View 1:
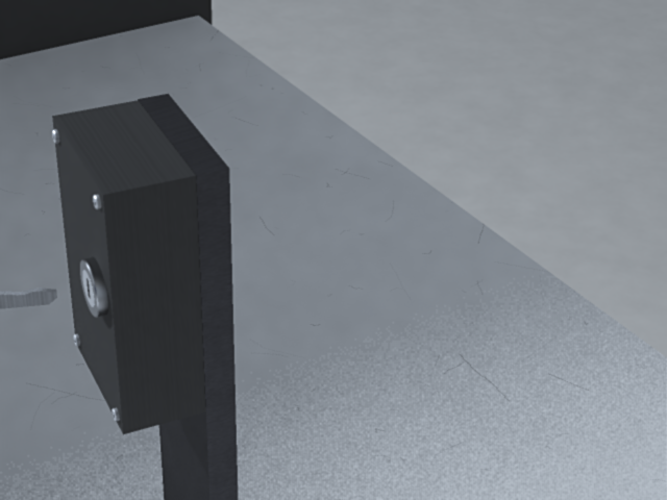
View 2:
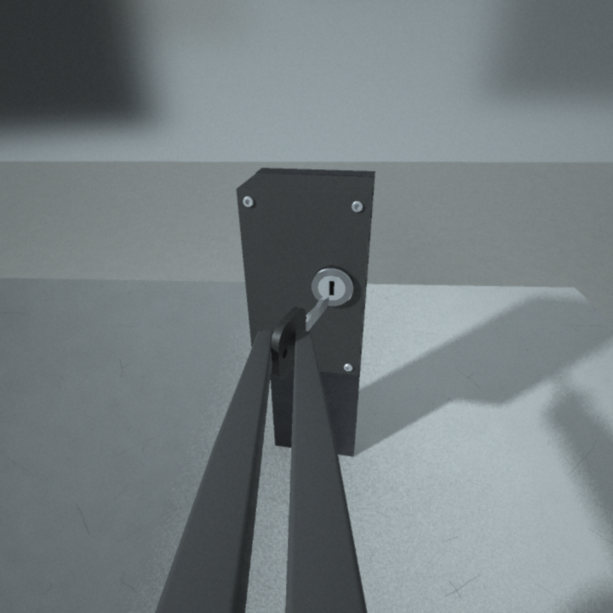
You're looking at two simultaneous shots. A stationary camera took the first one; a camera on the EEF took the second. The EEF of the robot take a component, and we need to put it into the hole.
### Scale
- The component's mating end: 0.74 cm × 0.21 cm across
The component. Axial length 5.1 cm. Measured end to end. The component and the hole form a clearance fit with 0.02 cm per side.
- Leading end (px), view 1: (56, 293)
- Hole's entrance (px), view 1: (88, 288)
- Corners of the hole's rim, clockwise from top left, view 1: (86, 277), (88, 281), (90, 299), (88, 295)
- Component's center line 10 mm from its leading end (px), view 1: (27, 296)
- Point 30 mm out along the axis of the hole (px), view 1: (3, 308)
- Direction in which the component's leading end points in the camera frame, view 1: [0.98, -0.09, 0.18]
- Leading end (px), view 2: (326, 298)
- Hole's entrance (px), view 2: (331, 288)
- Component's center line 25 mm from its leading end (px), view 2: (304, 325)
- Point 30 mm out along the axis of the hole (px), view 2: (322, 320)
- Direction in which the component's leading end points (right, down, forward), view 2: [0.41, -0.46, 0.78]
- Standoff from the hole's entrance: 11.1 mm
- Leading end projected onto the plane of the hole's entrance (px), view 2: (330, 287)
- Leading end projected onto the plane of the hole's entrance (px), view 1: (87, 286)
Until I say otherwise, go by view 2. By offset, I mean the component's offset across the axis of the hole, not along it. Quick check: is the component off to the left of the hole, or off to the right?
It's off to the left.
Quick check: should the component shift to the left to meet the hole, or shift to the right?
It should shift to the right.
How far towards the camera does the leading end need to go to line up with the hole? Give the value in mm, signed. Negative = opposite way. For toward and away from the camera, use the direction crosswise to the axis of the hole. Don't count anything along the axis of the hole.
-0.3
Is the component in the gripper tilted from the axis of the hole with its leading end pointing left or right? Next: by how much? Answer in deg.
Right, 14°
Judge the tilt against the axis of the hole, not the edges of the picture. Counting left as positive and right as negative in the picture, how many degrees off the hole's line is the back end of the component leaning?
14°
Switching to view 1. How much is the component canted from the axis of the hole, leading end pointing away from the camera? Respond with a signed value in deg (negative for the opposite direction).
-11
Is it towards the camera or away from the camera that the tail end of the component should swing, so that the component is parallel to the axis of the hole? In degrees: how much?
Towards, 11°
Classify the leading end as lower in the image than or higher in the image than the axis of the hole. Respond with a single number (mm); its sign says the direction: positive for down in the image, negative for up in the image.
-0.9
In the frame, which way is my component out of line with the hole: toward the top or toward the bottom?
top
